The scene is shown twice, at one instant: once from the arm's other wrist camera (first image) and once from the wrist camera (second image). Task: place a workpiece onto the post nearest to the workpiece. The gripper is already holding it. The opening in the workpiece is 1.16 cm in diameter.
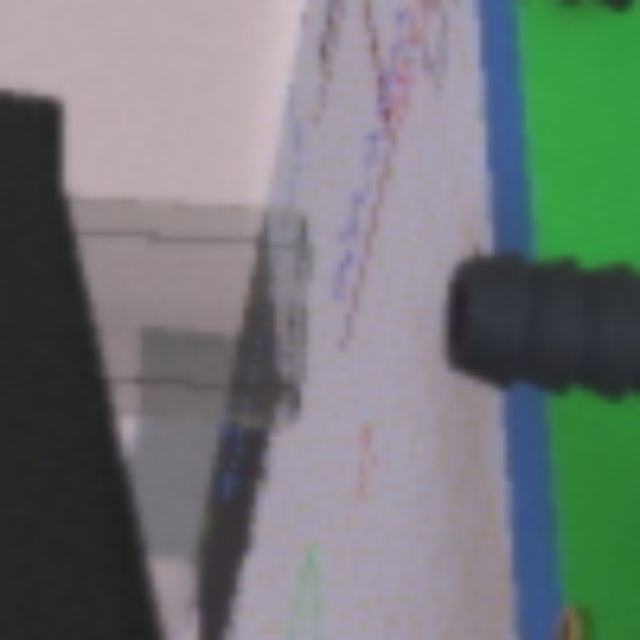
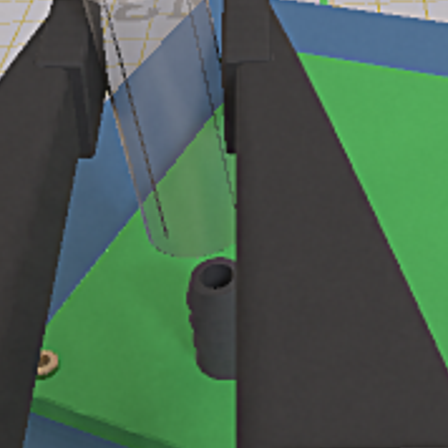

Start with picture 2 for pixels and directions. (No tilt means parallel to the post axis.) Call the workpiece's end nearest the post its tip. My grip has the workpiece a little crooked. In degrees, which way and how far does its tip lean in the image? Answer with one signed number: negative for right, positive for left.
-4°

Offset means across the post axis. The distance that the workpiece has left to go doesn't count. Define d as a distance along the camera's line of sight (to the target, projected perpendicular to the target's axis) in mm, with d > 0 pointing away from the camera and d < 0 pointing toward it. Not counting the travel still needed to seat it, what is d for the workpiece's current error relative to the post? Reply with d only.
-0.9

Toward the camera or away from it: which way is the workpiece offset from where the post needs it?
Toward

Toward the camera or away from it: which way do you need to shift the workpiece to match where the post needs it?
Away

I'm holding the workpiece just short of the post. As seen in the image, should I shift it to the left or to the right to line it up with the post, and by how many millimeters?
To the right, 1.3 mm

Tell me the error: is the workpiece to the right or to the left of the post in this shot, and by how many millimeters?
To the left, 1.3 millimeters

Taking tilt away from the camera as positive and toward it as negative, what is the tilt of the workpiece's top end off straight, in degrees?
+3°
